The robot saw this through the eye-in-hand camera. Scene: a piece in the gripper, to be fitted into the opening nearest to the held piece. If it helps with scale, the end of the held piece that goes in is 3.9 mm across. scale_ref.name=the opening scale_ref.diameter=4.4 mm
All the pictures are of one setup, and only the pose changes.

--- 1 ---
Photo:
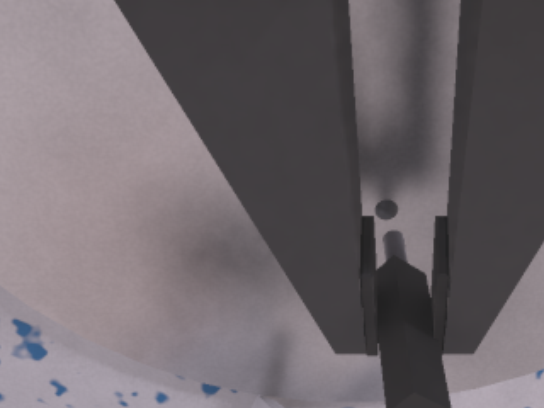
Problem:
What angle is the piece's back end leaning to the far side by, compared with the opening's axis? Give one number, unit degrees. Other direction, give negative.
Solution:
9
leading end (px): [393, 237]
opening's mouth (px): [386, 209]
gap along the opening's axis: 8 mm

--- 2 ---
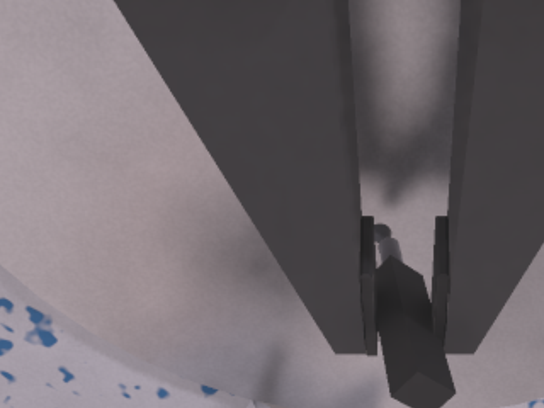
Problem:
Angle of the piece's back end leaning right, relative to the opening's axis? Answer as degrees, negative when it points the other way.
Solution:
8
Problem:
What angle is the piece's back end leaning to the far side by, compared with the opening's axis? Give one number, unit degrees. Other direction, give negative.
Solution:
2
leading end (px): [388, 245]
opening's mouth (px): [380, 233]
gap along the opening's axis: 8 mm

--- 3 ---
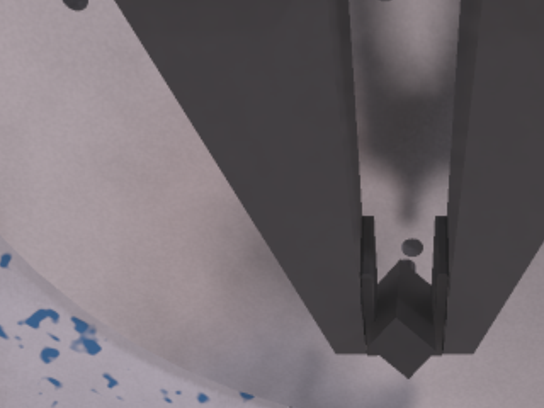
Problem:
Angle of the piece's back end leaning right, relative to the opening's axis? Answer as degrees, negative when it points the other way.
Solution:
0
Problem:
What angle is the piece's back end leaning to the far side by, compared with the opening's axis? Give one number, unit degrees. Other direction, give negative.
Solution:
-19
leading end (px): [406, 268]
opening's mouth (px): [412, 247]
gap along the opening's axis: 9 mm

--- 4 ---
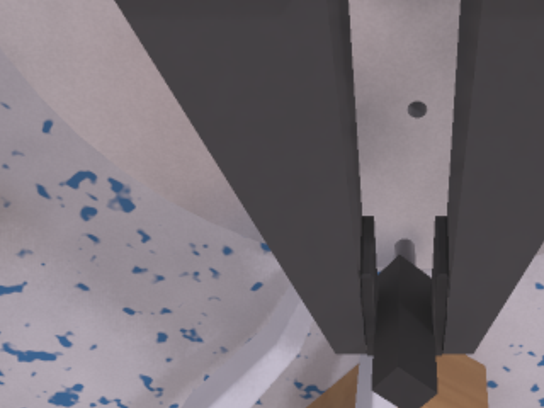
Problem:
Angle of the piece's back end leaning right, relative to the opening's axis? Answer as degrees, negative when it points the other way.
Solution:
0
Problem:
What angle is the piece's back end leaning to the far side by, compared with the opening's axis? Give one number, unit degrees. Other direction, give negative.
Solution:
-10
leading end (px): [404, 247]
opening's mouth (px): [417, 109]
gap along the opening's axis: 47 mm

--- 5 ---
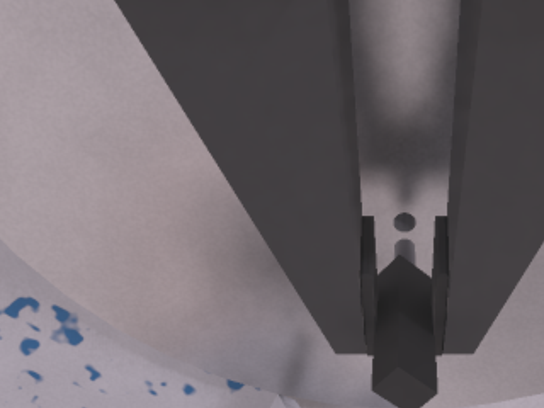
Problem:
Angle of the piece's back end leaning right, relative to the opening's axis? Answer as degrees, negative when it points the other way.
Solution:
0
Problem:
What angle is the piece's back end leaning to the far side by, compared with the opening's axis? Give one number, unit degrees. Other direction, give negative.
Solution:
0
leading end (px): [404, 247]
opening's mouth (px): [404, 222]
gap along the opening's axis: 9 mm

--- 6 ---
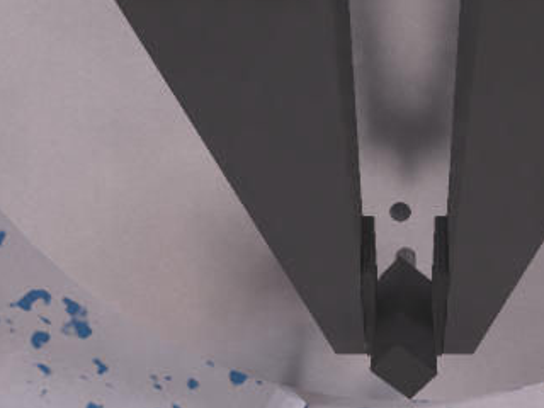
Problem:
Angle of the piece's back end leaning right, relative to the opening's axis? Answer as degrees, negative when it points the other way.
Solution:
0
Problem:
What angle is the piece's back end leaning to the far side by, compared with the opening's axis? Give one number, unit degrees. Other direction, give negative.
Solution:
-4
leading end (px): [405, 256]
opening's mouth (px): [400, 212]
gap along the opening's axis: 18 mm

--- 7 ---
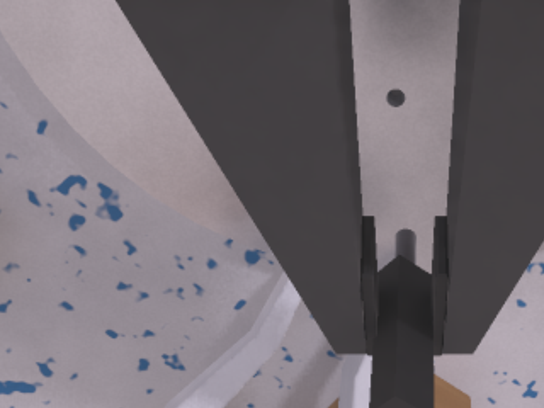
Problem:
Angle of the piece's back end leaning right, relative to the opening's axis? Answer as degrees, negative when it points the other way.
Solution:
-1
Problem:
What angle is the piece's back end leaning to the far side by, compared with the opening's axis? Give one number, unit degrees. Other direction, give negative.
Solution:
13
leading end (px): [405, 236]
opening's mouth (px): [395, 97]
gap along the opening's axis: 59 mm

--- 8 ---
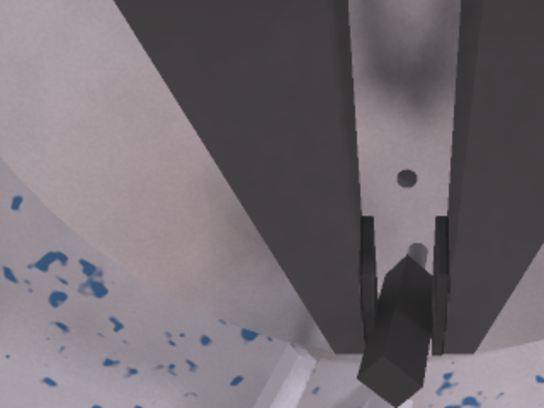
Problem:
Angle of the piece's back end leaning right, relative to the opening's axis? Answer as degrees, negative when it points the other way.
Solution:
-7
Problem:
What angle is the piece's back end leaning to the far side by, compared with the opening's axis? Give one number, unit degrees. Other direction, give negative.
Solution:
-4
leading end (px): [417, 251]
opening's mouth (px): [407, 178]
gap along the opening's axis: 27 mm
